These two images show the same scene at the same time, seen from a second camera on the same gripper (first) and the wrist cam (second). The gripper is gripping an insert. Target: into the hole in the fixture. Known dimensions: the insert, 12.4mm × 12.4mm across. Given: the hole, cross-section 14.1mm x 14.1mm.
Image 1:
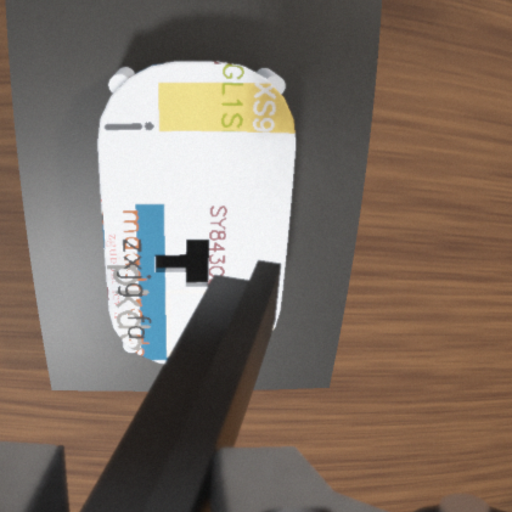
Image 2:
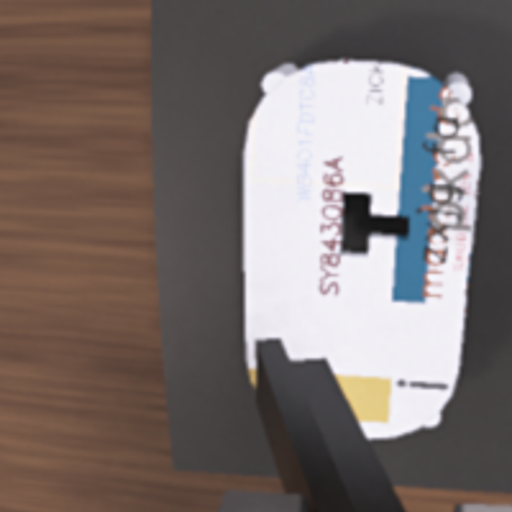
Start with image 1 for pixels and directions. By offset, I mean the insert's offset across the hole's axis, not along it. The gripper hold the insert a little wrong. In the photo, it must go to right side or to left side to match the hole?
Left side
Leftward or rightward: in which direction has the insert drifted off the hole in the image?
Rightward
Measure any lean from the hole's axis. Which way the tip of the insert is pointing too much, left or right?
It points too much to the right.
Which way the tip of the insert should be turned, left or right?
It should be turned to the left.
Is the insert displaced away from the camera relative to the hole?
No
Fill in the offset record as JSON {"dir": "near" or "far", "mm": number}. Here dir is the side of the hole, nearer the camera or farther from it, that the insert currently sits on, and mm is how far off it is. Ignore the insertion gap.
{"dir": "near", "mm": 13}
